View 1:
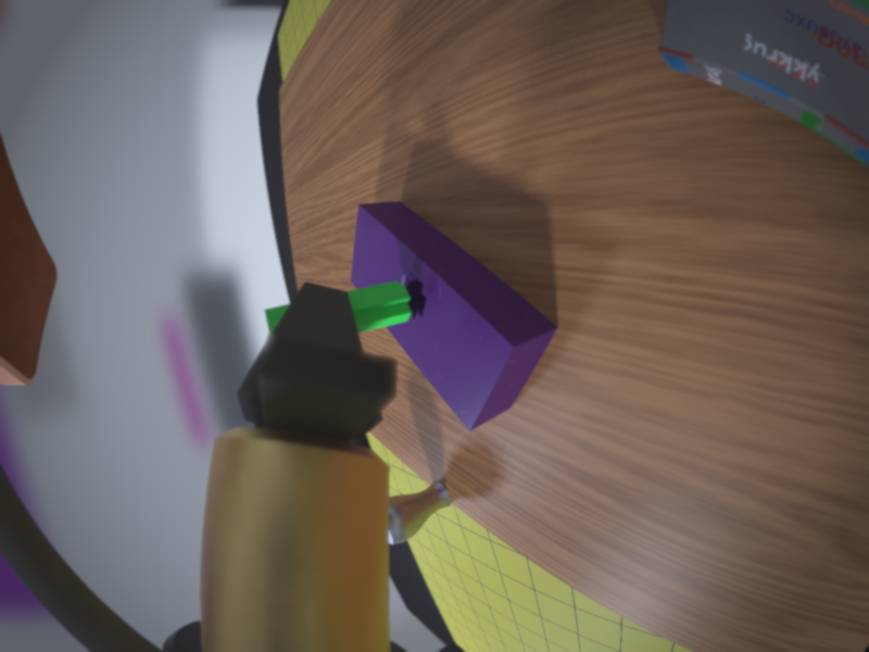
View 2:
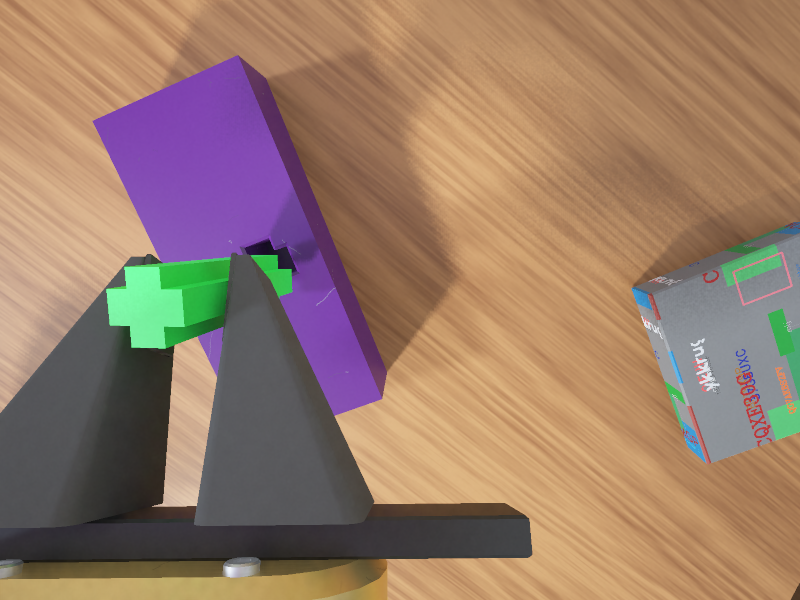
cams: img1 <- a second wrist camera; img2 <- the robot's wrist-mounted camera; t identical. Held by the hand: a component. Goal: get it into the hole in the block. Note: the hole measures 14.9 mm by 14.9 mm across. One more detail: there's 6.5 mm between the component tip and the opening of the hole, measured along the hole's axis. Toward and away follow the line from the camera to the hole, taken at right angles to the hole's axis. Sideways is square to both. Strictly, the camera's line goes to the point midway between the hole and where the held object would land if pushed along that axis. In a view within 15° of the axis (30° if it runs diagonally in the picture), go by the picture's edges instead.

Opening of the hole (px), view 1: (412, 295)
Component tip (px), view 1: (402, 300)
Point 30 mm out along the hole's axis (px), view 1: (338, 313)
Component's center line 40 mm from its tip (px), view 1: (291, 326)
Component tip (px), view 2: (267, 280)
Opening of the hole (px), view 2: (266, 268)
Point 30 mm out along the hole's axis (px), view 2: (221, 287)
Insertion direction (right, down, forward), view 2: [0.04, -0.20, 0.98]
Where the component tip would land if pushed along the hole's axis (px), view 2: (274, 276)
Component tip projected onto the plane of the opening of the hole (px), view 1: (417, 297)
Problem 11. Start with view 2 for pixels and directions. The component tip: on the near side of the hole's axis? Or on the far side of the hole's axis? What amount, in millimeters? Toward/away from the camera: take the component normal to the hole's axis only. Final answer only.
Near side, 1.0 mm
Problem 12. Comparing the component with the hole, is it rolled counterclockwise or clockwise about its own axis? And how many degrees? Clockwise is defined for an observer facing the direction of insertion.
Clockwise, 20°
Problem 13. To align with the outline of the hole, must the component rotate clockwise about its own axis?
No
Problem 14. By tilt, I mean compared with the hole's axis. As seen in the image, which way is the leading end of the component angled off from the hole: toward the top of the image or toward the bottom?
bottom
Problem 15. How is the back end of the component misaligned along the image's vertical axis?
Tilted up
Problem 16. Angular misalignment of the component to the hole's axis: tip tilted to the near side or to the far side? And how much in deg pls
Near side, 4°
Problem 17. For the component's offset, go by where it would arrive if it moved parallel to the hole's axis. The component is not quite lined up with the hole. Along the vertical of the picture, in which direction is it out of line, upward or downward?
Downward
